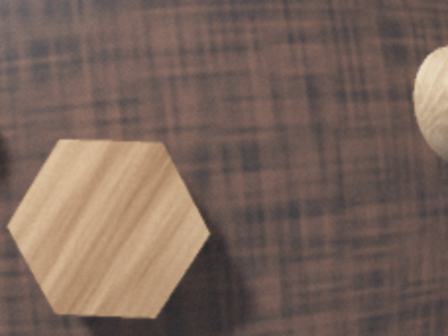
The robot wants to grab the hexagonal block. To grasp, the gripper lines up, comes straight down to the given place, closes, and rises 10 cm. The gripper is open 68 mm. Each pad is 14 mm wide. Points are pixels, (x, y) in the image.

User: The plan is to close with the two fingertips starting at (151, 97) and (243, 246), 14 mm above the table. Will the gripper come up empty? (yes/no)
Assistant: yes
